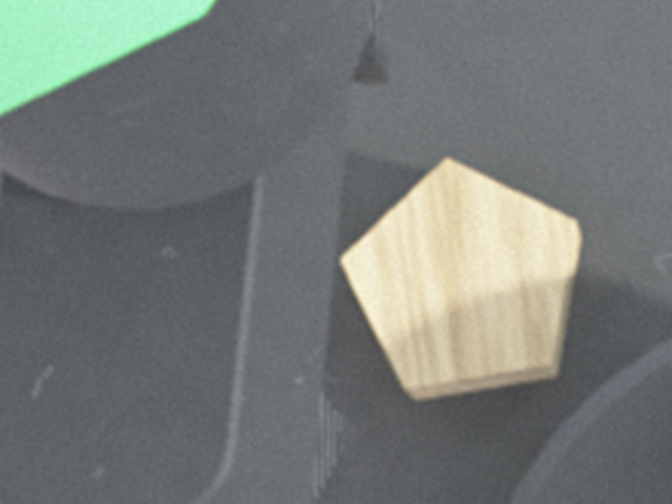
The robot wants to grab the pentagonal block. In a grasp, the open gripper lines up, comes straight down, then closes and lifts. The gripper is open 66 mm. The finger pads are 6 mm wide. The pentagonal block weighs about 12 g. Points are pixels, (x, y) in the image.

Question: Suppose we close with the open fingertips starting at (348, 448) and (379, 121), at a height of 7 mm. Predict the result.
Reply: It slips out as the fingers close.
